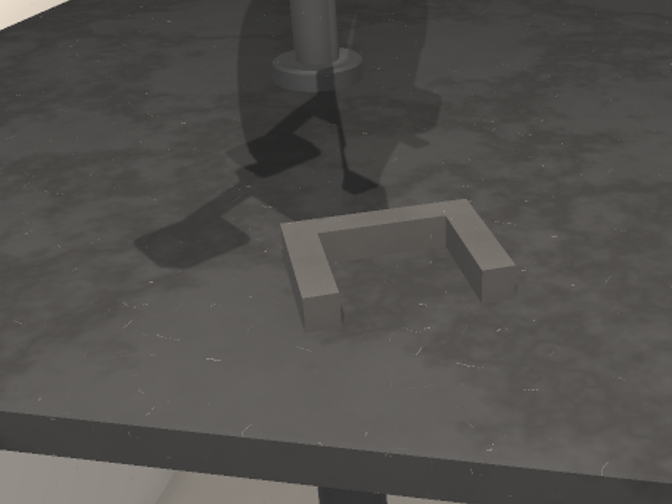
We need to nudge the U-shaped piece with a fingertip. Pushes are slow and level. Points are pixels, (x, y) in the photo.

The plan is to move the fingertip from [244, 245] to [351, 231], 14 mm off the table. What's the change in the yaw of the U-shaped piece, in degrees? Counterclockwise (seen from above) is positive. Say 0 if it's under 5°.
-16
